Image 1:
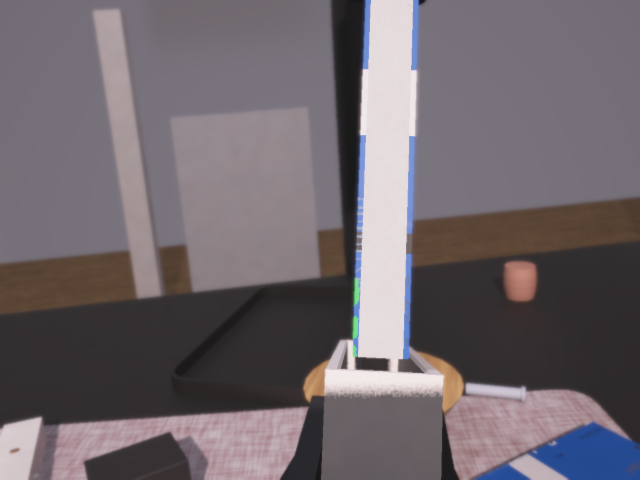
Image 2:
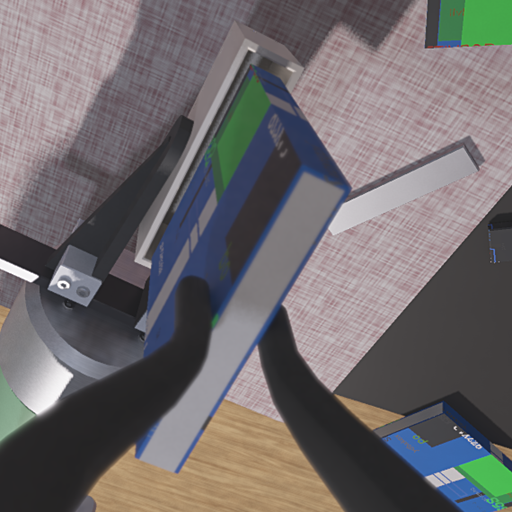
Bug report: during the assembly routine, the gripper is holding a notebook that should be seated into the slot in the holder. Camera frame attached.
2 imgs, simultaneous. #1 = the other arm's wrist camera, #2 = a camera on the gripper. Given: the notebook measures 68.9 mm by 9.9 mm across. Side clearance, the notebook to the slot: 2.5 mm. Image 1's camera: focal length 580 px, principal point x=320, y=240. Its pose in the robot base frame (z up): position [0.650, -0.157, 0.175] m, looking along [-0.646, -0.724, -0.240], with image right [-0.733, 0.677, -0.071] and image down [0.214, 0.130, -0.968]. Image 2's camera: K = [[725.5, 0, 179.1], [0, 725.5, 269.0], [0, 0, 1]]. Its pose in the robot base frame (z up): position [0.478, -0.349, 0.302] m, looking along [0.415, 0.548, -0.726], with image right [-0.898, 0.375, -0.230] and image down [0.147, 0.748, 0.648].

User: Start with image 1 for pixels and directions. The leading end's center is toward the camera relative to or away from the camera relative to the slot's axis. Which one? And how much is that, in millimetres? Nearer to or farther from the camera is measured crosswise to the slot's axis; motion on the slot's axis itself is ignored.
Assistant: 0 mm
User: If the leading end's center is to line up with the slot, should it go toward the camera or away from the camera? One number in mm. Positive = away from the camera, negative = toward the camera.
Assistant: 0
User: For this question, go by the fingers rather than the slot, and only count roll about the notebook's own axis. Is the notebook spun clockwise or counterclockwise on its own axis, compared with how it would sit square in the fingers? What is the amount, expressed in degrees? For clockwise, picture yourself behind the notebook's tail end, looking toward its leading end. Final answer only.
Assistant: 6° clockwise
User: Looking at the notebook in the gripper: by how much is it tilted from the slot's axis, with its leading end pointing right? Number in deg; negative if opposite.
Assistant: 0
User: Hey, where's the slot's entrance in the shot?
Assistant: x=376, y=352
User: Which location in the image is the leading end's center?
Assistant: x=375, y=343
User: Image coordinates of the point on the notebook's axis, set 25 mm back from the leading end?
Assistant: x=378, y=237
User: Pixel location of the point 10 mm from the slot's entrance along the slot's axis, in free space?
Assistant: x=378, y=309
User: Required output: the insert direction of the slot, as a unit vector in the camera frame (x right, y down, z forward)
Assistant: [-0.04, 0.99, -0.10]
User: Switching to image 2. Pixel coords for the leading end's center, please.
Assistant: x=212, y=173
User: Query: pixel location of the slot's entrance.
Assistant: x=214, y=170
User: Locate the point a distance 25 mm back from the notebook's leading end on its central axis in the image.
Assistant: x=216, y=200
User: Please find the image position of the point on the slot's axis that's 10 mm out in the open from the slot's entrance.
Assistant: x=215, y=180
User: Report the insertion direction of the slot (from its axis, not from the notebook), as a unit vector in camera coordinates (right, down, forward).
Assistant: [0.00, -0.43, 0.90]
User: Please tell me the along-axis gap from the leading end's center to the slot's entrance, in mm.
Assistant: 2
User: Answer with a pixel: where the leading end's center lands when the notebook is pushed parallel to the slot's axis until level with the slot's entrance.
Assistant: x=212, y=171
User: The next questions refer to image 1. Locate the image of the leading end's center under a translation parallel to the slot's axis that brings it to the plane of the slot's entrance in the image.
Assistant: x=374, y=352
